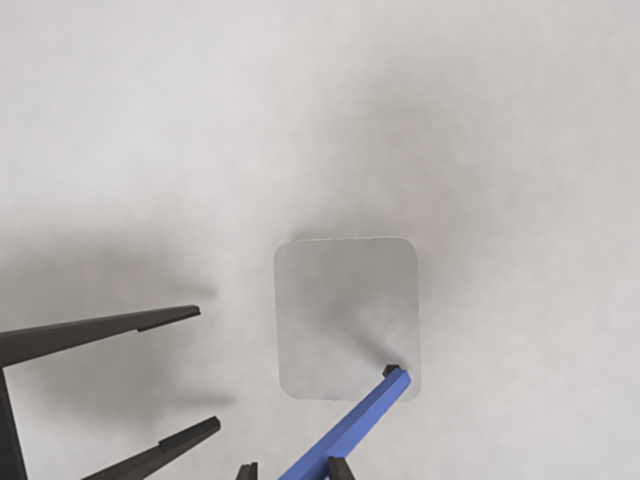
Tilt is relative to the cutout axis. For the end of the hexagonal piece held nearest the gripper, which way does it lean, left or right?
left
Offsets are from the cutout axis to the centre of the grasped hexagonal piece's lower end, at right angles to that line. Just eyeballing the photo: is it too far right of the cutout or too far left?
It's too far right.
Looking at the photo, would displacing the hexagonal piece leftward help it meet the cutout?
Yes
